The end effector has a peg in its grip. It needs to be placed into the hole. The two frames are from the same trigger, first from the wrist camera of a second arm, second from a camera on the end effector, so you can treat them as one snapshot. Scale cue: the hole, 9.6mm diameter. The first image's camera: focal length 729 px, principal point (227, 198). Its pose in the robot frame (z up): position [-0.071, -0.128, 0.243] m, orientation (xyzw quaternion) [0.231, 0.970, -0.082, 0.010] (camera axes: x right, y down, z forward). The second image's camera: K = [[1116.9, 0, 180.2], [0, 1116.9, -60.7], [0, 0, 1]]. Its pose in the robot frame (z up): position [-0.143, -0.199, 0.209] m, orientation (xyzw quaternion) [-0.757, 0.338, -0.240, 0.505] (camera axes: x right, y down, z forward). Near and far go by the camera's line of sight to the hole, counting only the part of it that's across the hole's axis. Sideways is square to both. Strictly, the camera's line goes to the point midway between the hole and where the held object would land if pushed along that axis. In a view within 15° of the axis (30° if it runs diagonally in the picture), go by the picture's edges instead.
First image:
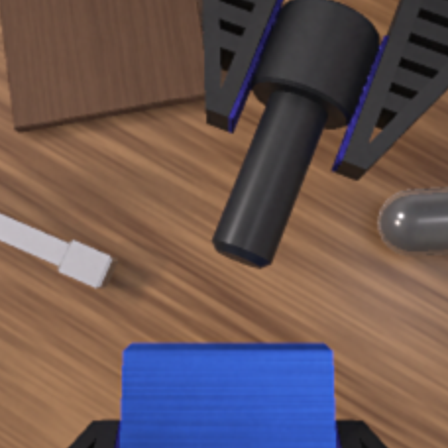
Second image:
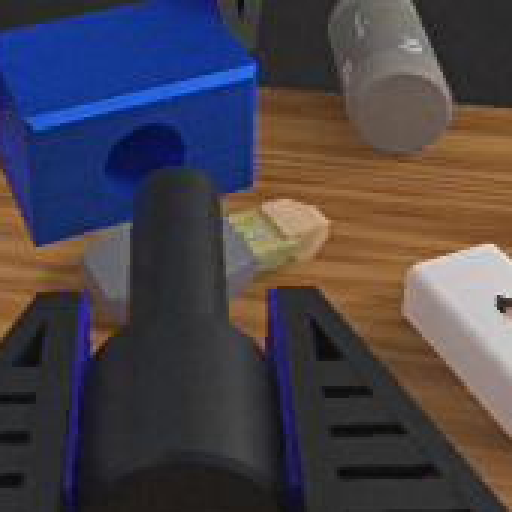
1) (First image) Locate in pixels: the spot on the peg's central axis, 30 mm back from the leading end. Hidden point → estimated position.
(313, 69)
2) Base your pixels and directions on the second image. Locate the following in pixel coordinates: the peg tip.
(175, 195)
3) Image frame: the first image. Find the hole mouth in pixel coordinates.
(231, 344)
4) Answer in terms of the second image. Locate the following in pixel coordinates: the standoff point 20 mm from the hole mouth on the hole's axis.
(219, 278)
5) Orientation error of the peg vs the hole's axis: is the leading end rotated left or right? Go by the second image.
right
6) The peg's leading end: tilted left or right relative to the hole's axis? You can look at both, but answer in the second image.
right
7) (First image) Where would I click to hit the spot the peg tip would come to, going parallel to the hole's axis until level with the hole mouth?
(238, 343)
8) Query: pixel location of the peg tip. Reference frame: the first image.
(238, 259)
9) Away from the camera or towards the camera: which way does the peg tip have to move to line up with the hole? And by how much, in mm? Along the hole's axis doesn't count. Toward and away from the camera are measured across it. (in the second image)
away, 4 mm
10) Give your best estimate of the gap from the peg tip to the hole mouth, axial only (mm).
11 mm
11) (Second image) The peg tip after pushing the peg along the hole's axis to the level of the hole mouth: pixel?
(136, 133)
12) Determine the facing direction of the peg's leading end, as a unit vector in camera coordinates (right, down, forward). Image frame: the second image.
[-0.02, -0.43, 0.90]
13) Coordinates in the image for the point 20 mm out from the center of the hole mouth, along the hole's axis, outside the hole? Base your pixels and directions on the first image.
(231, 204)
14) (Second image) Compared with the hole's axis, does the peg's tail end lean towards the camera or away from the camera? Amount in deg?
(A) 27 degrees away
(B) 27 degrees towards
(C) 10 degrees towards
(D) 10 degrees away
C
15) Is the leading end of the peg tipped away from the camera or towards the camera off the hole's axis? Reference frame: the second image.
away
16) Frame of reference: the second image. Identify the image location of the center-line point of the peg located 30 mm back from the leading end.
(180, 443)
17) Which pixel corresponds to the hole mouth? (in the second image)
(145, 160)
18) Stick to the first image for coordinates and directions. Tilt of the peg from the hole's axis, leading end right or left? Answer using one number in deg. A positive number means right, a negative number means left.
-22
